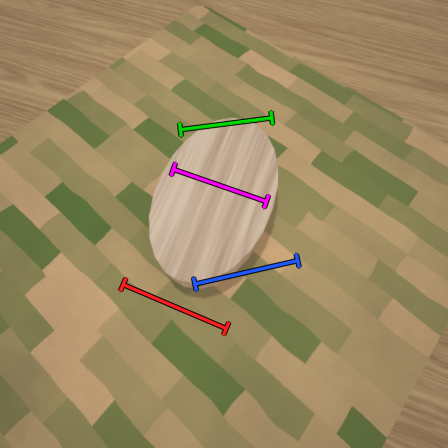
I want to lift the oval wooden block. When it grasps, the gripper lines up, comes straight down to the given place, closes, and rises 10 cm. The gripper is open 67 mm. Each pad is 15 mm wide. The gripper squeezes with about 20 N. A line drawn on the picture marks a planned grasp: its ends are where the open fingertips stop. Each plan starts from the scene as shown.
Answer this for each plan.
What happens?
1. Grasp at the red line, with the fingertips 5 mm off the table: The fingers miss it, and close on air.
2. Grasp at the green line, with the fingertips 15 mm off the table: It slips out as the fingers close.
